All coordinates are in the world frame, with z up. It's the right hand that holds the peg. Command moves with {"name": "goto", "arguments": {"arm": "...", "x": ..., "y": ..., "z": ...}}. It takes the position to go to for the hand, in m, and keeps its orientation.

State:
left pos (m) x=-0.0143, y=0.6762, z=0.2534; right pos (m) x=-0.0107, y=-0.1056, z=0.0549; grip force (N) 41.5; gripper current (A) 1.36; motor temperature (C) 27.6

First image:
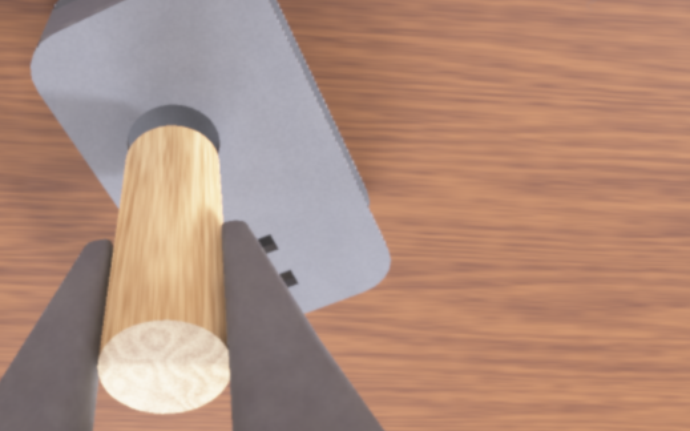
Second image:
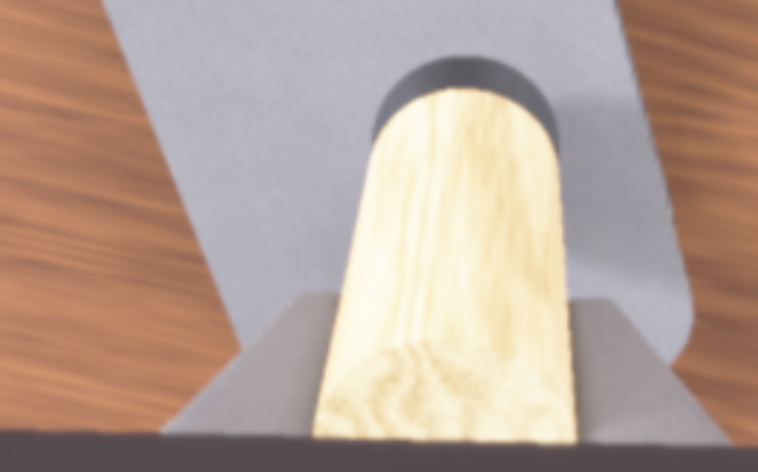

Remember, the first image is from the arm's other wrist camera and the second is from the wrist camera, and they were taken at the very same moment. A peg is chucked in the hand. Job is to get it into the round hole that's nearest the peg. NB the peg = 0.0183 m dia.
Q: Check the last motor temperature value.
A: 27.6 C
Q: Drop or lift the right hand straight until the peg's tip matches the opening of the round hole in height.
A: {"name": "goto", "arguments": {"arm": "right", "x": -0.0107, "y": -0.1056, "z": 0.0471}}
